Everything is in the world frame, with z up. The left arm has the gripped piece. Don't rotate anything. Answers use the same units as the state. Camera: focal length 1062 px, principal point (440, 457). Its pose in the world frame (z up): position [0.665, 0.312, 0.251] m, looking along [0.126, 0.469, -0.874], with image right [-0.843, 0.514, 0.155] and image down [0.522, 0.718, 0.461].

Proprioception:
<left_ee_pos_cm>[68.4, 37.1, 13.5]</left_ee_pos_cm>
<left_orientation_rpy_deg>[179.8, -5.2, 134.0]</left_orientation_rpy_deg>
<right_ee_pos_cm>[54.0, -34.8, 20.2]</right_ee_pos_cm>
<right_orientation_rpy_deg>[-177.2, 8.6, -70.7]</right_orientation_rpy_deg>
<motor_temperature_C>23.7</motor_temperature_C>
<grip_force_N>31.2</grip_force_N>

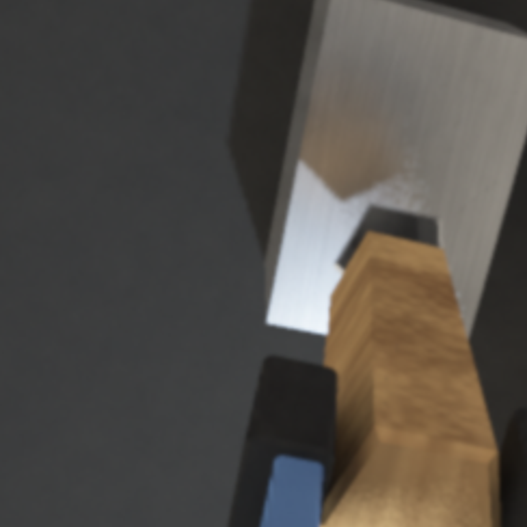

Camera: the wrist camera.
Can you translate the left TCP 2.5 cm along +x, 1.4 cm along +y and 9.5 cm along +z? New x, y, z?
[70.9, 38.5, 23.0]
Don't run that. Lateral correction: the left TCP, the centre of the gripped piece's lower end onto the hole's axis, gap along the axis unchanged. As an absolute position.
[68.3, 37.5, 13.5]
